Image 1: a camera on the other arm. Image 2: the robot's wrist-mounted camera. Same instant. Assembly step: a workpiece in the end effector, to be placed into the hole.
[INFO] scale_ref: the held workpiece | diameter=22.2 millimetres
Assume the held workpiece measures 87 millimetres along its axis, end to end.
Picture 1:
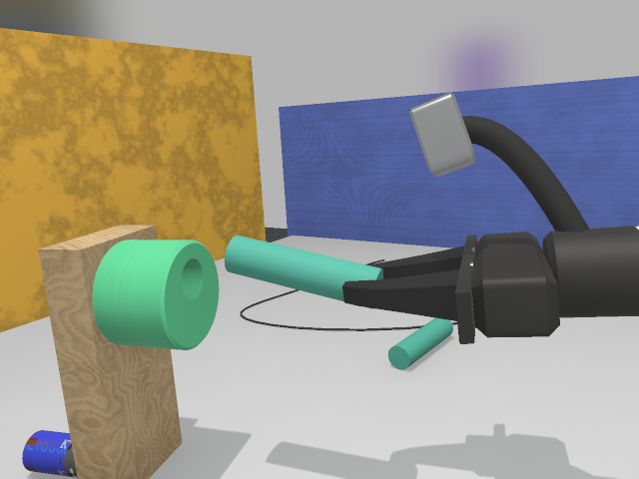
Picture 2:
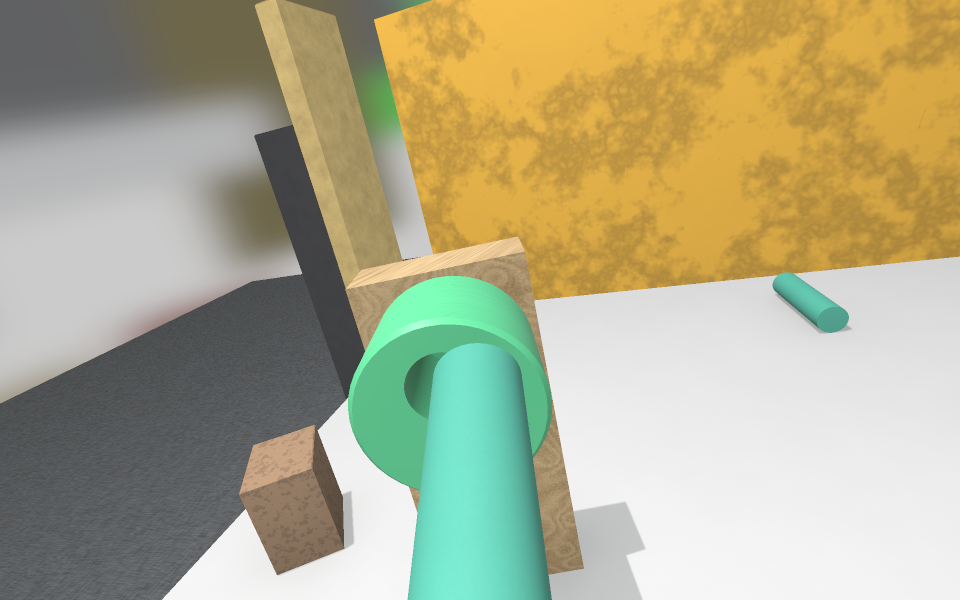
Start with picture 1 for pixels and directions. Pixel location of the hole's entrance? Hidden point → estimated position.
[192, 279]

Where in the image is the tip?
[234, 253]

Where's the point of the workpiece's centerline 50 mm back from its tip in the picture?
[313, 273]

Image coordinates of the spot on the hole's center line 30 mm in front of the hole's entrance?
[239, 280]

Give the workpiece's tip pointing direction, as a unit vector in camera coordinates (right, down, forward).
[-0.93, -0.21, 0.30]

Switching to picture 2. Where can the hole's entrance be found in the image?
[443, 388]

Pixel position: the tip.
[477, 379]

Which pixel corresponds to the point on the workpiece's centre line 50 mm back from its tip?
[479, 583]

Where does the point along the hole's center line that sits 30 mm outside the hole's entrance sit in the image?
[436, 450]

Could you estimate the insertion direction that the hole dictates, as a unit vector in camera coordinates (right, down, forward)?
[-0.02, -0.33, 0.95]

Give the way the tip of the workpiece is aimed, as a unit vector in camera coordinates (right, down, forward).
[-0.01, -0.51, 0.86]

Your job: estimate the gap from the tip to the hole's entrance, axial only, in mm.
21.4 mm

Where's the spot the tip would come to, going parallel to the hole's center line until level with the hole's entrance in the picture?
[476, 343]

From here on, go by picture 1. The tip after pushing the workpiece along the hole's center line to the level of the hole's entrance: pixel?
[201, 253]

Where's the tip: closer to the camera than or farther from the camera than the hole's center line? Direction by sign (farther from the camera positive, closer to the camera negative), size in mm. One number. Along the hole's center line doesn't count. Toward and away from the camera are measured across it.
9.0

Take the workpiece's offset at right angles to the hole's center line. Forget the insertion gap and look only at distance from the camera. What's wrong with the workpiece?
Too far from the camera.

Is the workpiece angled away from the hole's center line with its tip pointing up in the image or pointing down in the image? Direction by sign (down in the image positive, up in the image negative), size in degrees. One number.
-11.6
